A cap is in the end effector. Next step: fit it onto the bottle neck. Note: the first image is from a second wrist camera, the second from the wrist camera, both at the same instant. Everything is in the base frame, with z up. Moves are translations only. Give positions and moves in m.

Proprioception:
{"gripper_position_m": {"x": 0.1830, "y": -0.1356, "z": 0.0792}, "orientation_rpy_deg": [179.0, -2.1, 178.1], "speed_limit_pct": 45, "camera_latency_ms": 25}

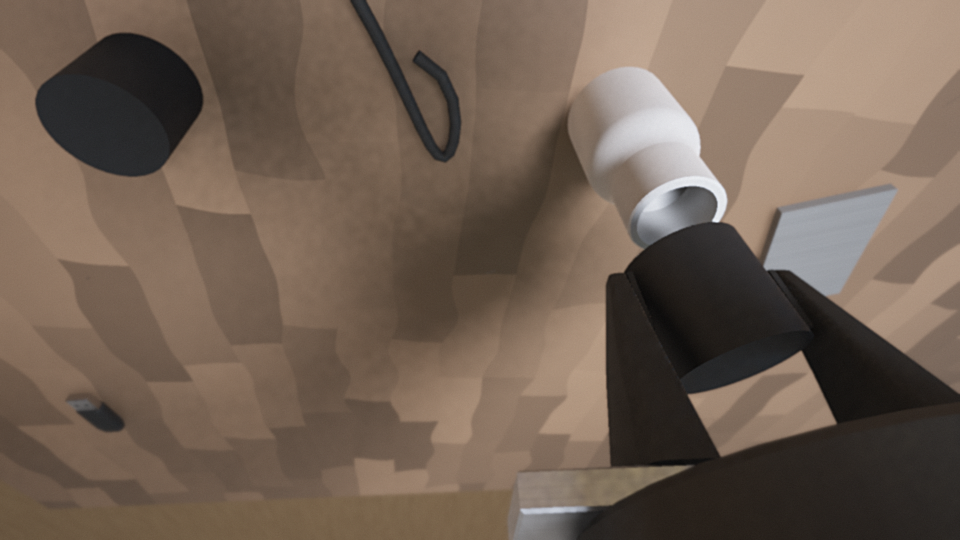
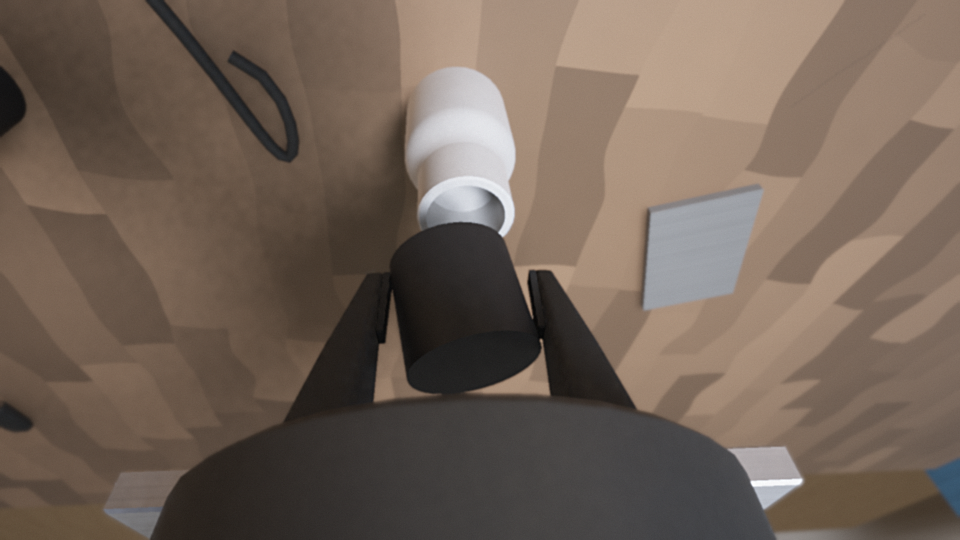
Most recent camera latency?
25 ms
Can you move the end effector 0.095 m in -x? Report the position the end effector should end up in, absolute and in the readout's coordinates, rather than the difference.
{"x": 0.0880, "y": -0.1356, "z": 0.0792}
